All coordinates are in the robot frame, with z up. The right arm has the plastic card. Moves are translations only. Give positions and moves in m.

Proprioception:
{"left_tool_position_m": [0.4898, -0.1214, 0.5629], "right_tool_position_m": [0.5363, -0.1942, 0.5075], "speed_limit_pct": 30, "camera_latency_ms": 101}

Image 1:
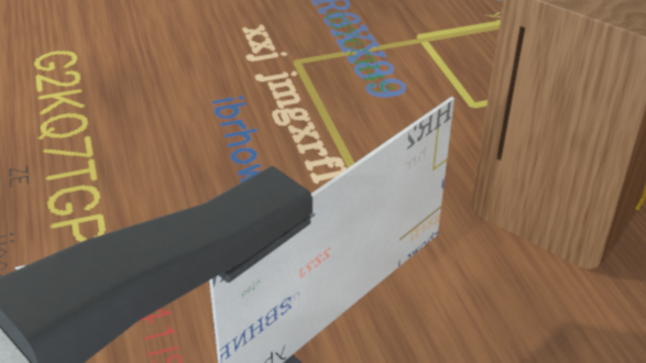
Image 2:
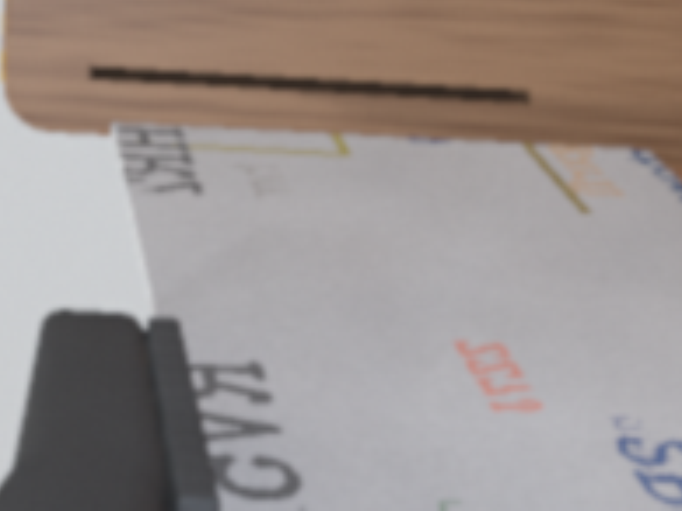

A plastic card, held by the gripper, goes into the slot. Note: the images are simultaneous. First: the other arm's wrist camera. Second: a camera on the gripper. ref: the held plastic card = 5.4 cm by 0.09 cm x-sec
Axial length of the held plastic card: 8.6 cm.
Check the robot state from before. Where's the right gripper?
[0.5363, -0.1942, 0.5075]
